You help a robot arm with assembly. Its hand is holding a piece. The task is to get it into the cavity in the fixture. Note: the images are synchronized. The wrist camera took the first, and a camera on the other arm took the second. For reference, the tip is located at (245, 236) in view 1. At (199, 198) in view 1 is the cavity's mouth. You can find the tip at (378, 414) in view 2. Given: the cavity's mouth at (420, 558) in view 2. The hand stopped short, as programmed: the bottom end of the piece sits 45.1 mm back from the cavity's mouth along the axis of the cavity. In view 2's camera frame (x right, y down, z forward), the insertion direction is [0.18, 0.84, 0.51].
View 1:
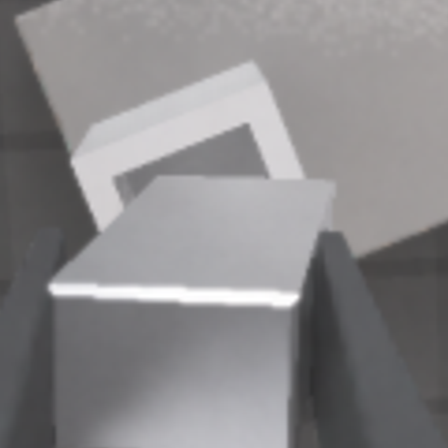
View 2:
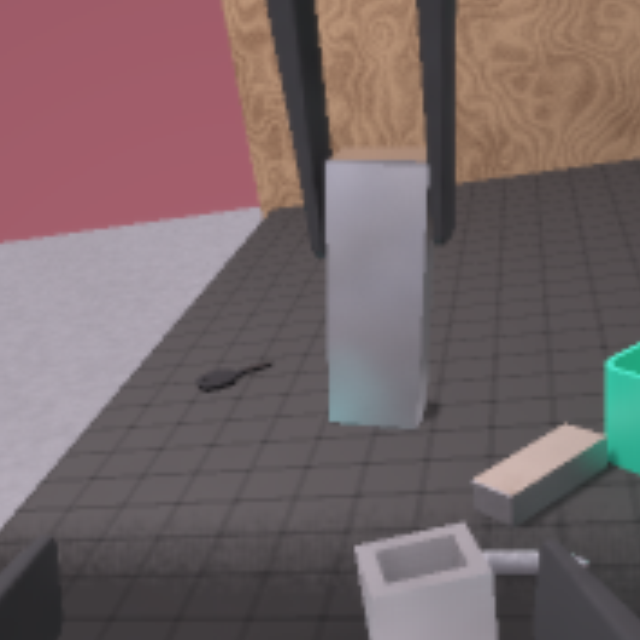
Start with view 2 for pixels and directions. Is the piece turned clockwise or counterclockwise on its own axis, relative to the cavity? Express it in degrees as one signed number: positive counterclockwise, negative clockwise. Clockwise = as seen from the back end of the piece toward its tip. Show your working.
Across its tip, its midline runs from (338, 411) to (419, 418)
Matched to the cavity, that would run from (338, 418) to (418, 411)
So it's rolled about 23° clockwise
=> -23
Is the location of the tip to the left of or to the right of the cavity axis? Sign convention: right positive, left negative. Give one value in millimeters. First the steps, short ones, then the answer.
Tip at (378, 414), cavity at (420, 558)
Gap along the axis ≈ 45.1 mm
Pushed straight in, it lands at (399, 562)
Its miss has a component of 21.4 px left
Scale that way ≈ 3.66 px/mm
Offset = 21.4 / 3.66 = 5.8 mm
=> -5.8
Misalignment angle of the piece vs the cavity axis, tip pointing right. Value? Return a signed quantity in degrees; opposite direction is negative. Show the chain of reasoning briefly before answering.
Tip at (378, 414)
50 mm back along its center line: (381, 208)
If it were straight, that would be at (350, 211)
The difference has a component of 32.0 px right
At about 4.57 px/mm, that's 32.0 / 4.57 = 7.0 mm
Its back end leans asin(7.0 / 50) = 8° that way, so its tip points left
=> -8
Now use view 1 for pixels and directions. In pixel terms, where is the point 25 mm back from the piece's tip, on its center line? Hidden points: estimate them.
(221, 281)
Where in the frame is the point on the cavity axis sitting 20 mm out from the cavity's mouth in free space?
(200, 219)
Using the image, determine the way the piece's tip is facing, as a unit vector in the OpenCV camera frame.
[0.16, -0.16, 0.97]
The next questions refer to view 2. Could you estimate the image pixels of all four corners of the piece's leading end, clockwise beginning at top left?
(344, 399), (423, 406), (414, 430), (332, 423)
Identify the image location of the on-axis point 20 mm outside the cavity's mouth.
(412, 496)
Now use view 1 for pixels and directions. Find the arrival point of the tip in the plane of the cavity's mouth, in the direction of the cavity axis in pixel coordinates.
(235, 185)
